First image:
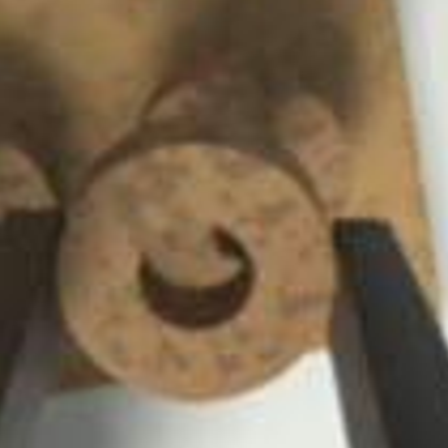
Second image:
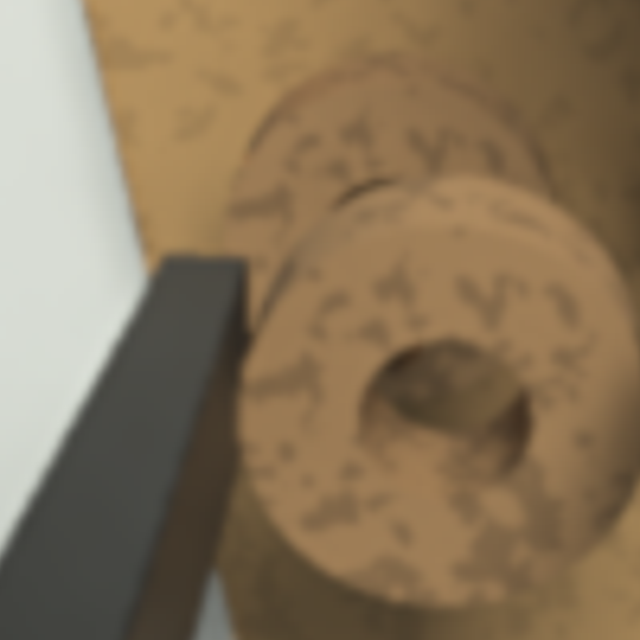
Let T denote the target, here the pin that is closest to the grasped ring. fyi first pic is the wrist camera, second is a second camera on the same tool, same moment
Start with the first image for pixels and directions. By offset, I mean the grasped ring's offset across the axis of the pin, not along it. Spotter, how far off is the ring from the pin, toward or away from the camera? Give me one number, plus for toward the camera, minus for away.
+0.9 mm
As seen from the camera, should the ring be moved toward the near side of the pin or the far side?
far
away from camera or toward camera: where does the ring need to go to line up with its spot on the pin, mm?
away from camera, 0.9 mm
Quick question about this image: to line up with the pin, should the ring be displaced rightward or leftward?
It should be displaced rightward.
